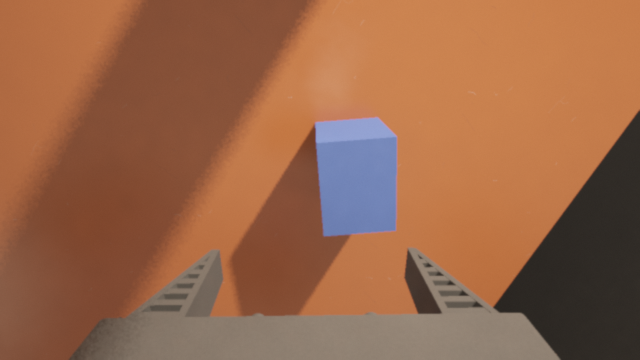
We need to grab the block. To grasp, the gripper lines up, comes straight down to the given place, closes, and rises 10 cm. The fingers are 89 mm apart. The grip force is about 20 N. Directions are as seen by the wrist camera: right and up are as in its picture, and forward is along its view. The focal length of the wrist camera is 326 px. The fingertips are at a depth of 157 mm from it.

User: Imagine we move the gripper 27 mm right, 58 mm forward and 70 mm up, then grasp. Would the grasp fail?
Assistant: No.

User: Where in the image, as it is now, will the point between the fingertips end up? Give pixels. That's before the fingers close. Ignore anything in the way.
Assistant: [356, 135]

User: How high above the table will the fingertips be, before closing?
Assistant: 28 mm

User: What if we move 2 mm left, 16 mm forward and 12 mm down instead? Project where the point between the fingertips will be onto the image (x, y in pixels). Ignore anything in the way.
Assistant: [310, 279]

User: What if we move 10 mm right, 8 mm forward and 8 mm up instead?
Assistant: [334, 244]

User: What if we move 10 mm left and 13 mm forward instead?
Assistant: [296, 257]

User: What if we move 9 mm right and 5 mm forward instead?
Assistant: [331, 261]
